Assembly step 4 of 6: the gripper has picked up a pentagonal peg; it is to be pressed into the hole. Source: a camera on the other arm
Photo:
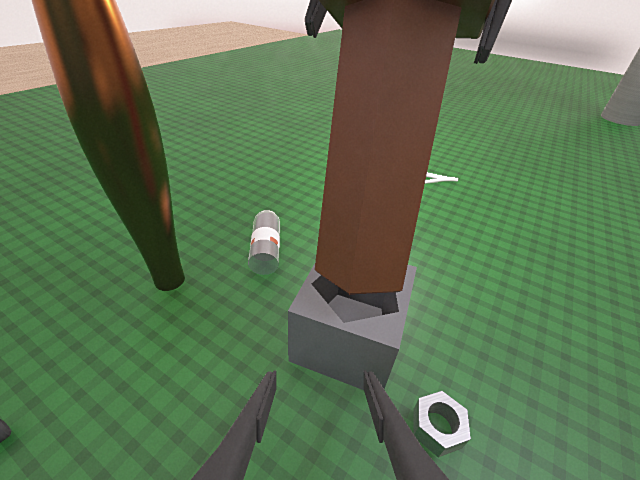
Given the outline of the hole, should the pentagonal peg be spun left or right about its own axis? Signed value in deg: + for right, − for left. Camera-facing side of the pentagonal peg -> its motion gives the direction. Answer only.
0

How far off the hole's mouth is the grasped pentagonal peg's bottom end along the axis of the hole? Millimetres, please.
6.2 mm

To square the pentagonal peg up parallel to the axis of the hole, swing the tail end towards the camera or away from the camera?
Towards

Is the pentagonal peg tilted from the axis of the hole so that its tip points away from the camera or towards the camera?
Towards

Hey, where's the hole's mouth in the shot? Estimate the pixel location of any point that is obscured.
(357, 287)

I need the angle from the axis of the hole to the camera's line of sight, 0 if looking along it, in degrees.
43°

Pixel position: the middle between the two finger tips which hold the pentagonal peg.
(391, 42)

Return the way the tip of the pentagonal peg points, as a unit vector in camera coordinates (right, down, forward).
[-0.11, 0.94, 0.31]

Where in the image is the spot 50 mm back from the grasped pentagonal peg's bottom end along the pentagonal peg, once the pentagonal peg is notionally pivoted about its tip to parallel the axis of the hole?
(379, 171)

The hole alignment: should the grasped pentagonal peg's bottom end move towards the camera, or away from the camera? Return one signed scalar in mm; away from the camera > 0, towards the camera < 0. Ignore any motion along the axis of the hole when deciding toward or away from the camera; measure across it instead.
0.0

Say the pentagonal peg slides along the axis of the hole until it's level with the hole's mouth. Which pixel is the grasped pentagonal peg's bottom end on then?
(357, 287)

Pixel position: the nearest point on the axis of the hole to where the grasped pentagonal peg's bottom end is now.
(359, 277)

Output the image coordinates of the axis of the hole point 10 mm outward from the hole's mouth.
(360, 270)

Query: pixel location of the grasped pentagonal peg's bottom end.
(359, 277)
